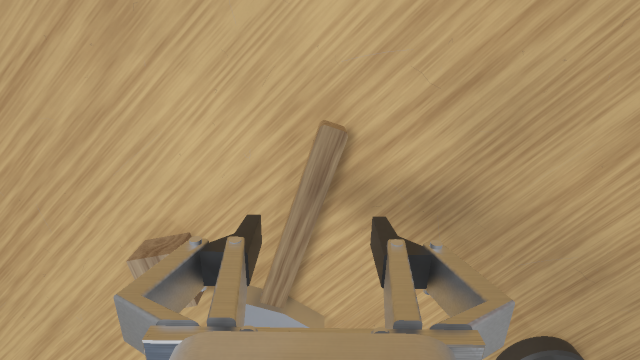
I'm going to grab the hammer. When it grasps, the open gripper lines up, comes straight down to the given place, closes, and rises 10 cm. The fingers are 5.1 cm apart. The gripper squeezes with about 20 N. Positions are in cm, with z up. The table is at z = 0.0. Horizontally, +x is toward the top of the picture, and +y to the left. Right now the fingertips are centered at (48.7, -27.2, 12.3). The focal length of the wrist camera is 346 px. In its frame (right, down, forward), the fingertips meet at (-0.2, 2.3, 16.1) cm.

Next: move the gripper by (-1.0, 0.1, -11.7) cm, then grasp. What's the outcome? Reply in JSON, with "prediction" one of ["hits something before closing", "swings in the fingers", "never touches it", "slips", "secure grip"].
{"prediction": "swings in the fingers"}

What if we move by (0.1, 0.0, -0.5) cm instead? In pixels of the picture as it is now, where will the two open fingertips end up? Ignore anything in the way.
(263, 221) and (369, 223)

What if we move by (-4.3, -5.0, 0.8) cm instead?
(366, 315) and (470, 316)
